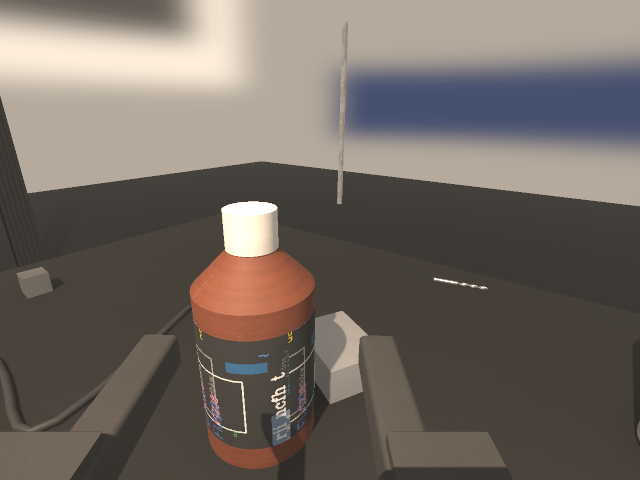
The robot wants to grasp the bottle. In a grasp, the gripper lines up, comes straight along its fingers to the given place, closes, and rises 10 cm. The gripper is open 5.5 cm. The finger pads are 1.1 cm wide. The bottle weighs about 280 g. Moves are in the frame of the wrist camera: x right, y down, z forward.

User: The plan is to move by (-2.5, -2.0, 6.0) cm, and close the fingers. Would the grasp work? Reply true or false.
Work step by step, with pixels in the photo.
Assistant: Open fingertips: (179, 269) and (293, 269)
Their height above the table: 11.6 cm
Way in: clear.
The fingers overlap it by 0.1 cm from their tips.
They meet a corner or a slope.
That's too steep for friction to hold.
Answer: false

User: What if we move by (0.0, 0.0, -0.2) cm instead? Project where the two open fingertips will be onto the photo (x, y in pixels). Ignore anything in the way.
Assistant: (177, 350) and (358, 351)

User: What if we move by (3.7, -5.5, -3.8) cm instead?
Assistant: (287, 132) and (561, 135)

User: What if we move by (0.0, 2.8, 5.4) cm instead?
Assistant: (227, 372) and (345, 373)

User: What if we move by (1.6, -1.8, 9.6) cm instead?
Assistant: (274, 266) and (368, 266)

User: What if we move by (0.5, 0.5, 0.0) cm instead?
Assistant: (195, 364) and (373, 364)

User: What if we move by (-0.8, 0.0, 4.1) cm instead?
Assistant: (200, 318) and (329, 319)

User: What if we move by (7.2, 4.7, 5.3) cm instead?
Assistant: (382, 414) and (501, 415)

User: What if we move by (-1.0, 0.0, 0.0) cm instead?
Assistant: (148, 348) and (327, 349)
